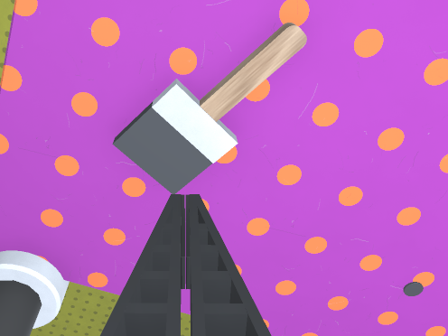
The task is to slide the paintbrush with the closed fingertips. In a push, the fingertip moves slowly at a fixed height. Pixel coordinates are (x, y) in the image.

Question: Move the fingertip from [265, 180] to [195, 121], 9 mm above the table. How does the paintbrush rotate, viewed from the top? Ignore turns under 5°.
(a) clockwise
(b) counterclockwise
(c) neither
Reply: c
